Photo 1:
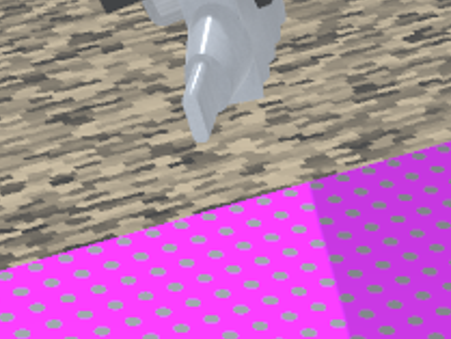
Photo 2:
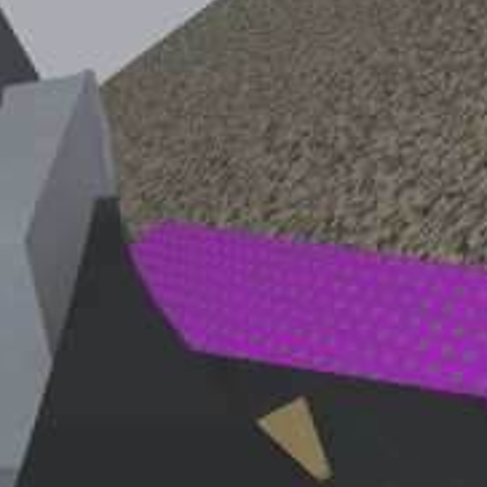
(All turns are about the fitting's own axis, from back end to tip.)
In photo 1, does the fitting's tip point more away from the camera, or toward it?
Toward

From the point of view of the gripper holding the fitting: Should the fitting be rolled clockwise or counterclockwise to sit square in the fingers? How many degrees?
10 degrees clockwise
